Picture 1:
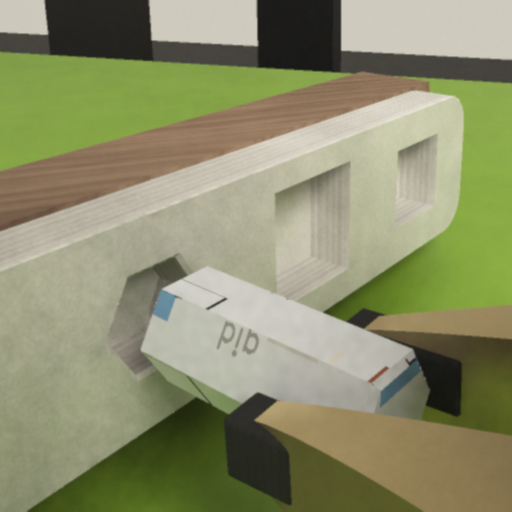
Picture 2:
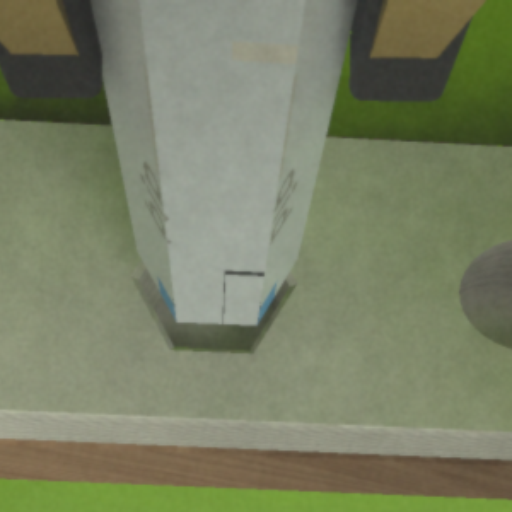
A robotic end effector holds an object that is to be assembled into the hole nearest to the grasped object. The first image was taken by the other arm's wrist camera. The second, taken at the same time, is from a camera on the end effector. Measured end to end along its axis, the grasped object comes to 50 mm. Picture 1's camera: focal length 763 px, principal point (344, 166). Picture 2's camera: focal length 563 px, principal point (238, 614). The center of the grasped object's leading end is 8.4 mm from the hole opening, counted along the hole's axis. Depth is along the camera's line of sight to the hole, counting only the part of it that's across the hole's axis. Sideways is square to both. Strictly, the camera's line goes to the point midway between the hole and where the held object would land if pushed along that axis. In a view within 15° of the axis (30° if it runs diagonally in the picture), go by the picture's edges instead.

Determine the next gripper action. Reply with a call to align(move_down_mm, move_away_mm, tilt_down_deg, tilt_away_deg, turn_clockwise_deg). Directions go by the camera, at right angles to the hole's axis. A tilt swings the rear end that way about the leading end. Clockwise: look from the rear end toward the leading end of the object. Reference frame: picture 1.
align(1.1, 2.0, -2, 0, 1)
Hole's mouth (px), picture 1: (158, 316)
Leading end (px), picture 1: (183, 321)
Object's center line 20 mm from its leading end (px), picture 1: (258, 356)
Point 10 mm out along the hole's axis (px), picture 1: (193, 331)
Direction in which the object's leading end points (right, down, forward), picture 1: [-0.80, -0.21, 0.55]
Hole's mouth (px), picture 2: (214, 279)
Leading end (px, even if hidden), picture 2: (217, 260)
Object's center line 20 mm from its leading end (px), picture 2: (219, 147)
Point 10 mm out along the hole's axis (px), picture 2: (212, 239)
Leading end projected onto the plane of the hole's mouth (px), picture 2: (218, 292)
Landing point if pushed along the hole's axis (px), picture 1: (154, 309)
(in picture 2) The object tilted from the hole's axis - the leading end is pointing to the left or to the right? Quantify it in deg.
2° left
